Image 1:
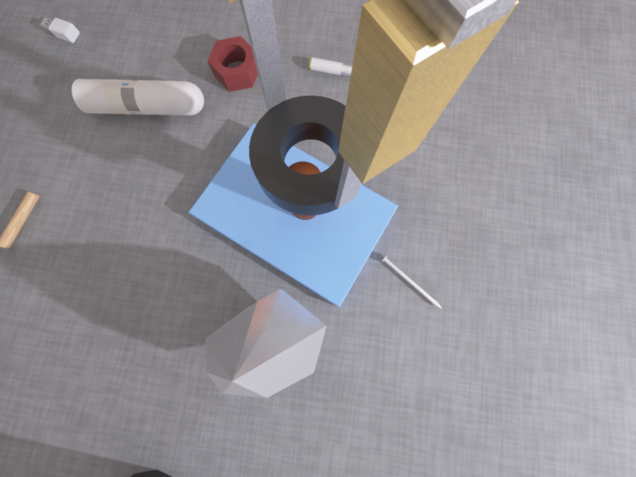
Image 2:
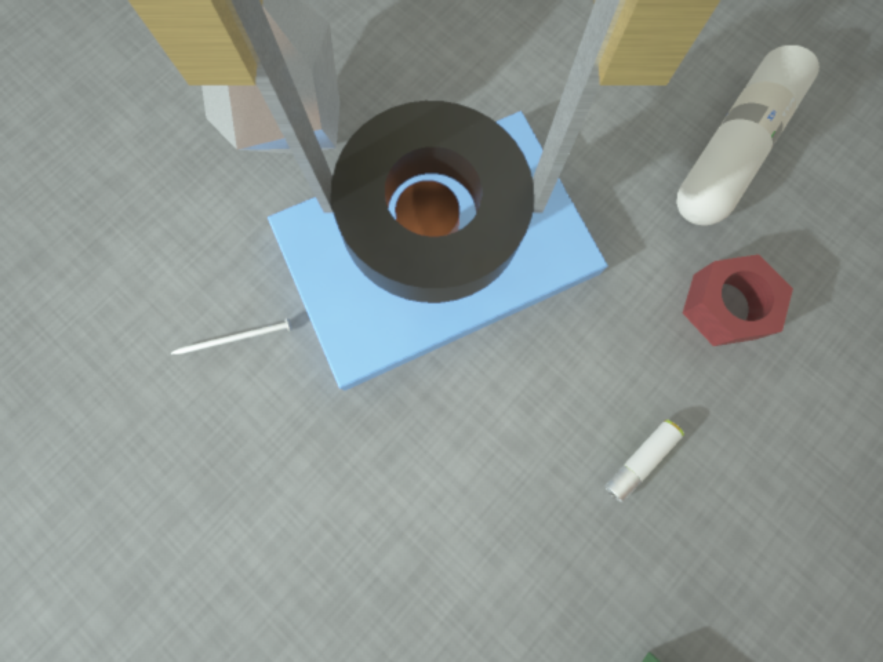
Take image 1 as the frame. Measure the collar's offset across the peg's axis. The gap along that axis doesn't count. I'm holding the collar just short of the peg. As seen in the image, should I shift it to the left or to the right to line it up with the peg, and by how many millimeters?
To the left, 5.5 mm
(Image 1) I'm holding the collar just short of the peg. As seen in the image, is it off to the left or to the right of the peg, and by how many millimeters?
To the right, 5.5 mm
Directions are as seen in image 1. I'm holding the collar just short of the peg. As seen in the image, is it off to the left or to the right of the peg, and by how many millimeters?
To the right, 5.5 mm
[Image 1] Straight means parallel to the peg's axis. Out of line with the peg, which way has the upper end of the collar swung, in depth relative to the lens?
Away from the lens
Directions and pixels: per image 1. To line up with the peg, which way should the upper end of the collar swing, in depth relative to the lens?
Toward the lens
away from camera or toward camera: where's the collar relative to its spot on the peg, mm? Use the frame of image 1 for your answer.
away from camera, 5.5 mm
